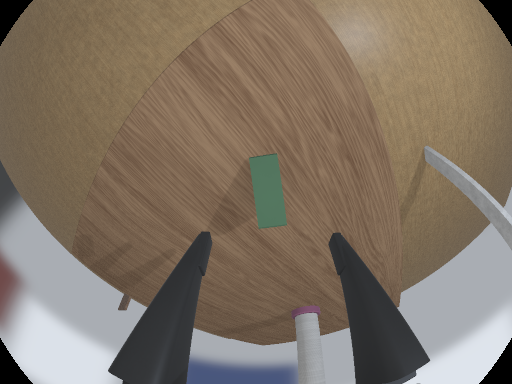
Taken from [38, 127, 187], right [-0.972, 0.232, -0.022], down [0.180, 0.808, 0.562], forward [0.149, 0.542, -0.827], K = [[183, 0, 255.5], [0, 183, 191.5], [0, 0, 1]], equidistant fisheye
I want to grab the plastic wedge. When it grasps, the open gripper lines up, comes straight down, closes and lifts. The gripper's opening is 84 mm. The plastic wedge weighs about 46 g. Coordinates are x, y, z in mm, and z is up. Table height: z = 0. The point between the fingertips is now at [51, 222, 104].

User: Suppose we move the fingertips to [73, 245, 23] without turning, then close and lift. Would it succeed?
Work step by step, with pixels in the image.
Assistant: Open fingertips: [215, 199] and [290, 201]
Their height above the table: 23 mm
Way in: clear.
The fingers overlap it by 16 mm from their tips.
Width at the pads: 30 mm
Once gripped, the pads press on it head-on.
Weight: about 46 g
Center of mass: [269, 194], 4 mm horizontally from the middle of where it's gripped
The pads can hold that.
Answer: Yes
